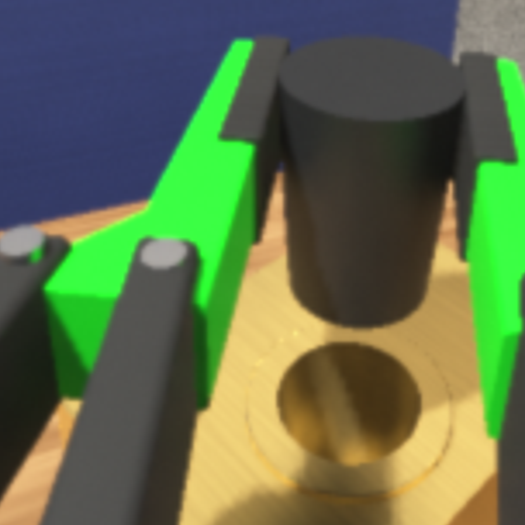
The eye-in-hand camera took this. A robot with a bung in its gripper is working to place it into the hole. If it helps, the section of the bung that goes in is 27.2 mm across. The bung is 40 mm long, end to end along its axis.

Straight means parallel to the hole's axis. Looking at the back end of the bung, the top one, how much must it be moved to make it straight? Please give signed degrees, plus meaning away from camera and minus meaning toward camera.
-1.8°

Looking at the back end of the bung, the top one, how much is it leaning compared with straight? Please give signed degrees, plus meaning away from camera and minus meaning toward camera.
+1.8°

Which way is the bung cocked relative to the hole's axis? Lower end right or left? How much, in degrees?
right, 0.1°

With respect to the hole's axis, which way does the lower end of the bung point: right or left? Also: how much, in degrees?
right, 0.1°

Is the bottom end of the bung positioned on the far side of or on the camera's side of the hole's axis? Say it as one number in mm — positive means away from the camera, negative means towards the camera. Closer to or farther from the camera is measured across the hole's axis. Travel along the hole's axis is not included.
0

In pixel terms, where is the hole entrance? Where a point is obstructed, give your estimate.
[349, 397]

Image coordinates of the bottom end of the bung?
[358, 278]

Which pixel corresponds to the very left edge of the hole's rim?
[277, 391]

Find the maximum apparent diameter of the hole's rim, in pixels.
145 px

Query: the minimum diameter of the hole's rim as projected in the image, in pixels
121 px

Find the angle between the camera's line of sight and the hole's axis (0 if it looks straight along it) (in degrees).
40.3°

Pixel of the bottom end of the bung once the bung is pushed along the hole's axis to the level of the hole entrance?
[349, 398]
